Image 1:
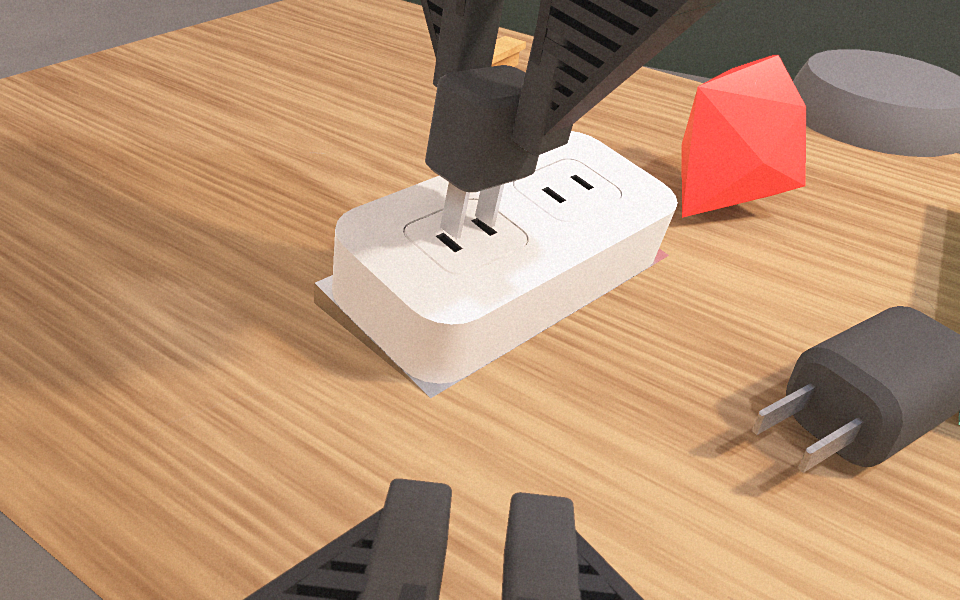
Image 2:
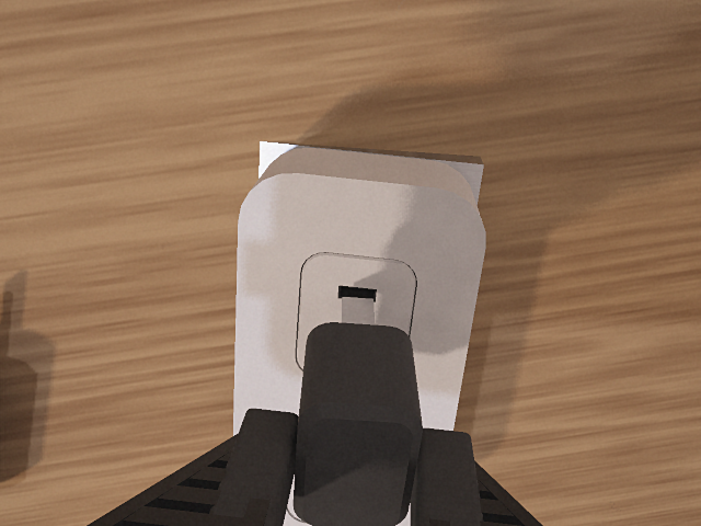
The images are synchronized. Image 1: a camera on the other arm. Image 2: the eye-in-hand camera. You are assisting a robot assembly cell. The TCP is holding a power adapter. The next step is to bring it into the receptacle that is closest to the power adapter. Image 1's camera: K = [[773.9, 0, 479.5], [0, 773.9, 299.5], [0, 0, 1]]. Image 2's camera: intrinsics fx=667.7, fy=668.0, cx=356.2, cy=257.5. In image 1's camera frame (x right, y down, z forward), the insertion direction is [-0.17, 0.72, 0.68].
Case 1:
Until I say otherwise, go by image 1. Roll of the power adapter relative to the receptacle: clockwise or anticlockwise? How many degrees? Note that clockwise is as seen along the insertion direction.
0 degrees
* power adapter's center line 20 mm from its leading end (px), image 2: (355, 390)
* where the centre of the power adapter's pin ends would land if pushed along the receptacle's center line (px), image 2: (355, 321)
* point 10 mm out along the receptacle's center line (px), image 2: (350, 345)

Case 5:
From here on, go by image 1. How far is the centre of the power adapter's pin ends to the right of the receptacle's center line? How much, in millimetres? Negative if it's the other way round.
0
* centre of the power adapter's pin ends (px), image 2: (354, 326)
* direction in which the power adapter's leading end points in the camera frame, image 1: [-0.19, 0.80, 0.57]
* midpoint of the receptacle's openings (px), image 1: (467, 234)
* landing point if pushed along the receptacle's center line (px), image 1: (466, 233)
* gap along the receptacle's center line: 2 mm
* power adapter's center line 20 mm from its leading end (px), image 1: (482, 159)

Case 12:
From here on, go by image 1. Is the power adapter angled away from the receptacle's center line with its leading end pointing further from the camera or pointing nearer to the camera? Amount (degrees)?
nearer, 8 degrees

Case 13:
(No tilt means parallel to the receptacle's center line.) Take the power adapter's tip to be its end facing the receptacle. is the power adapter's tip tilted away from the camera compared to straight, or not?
no
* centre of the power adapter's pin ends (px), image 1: (467, 227)
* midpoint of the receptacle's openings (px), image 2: (354, 321)
